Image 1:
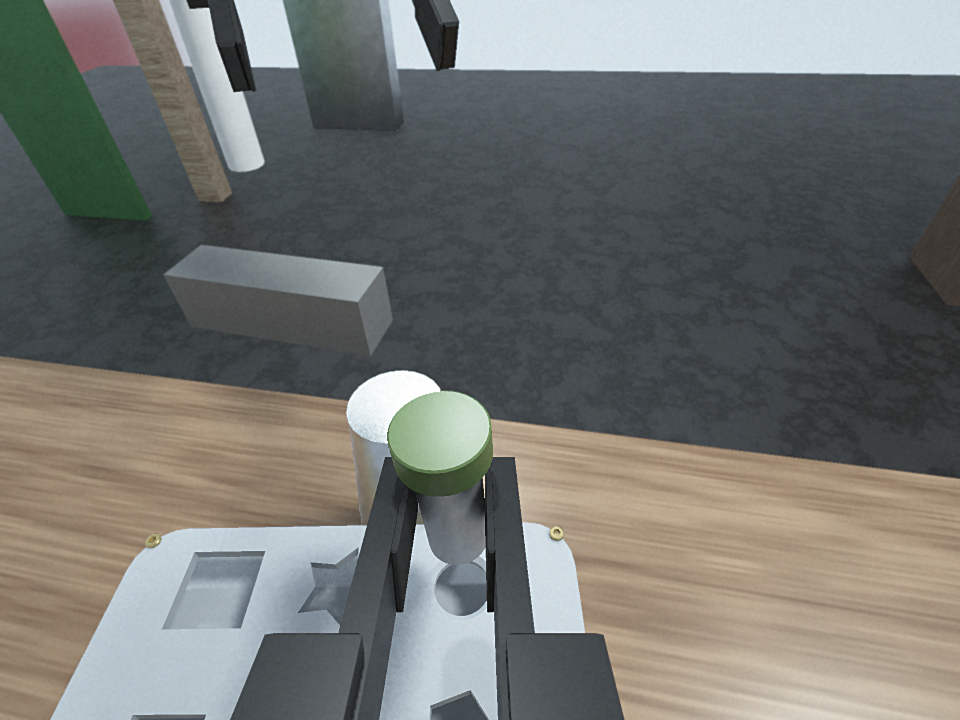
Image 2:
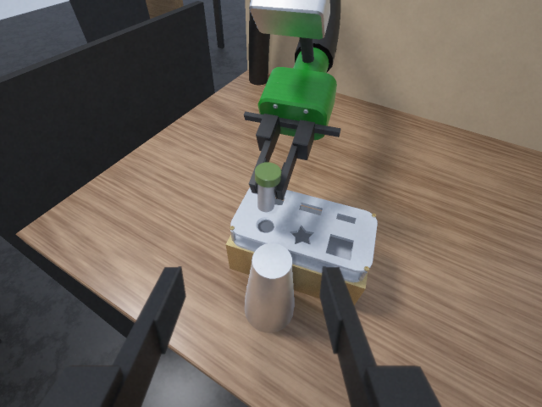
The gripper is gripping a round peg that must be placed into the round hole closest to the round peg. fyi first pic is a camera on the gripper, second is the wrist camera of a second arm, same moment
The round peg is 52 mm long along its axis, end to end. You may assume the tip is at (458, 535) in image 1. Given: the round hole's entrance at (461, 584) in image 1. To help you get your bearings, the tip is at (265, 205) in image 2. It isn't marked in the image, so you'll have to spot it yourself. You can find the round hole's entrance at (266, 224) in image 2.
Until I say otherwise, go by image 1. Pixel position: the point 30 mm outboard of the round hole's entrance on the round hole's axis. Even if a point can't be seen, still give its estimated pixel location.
(456, 543)
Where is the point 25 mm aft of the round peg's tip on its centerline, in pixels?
(450, 490)
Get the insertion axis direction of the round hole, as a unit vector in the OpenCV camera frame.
[0.04, 0.74, 0.67]
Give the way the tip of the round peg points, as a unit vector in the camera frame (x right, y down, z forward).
[0.07, 0.74, 0.67]
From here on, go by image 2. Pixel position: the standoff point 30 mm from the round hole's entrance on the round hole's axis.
(266, 208)
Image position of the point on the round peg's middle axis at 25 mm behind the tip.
(266, 190)
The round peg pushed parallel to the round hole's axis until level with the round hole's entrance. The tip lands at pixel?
(265, 224)
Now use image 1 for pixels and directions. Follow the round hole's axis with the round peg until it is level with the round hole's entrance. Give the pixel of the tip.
(464, 584)
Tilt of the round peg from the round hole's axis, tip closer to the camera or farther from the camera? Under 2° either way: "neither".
neither
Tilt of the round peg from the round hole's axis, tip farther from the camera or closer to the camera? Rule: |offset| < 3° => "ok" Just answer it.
ok
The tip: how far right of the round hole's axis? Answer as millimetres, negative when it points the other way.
+0.9
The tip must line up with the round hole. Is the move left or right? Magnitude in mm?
0.9 mm left
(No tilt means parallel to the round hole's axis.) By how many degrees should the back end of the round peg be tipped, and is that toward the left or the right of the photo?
2°, toward the right.
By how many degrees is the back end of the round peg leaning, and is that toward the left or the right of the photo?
2°, toward the left.
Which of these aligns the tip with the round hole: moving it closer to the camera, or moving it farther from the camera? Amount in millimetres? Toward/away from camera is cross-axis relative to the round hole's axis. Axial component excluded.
0.2 mm farther
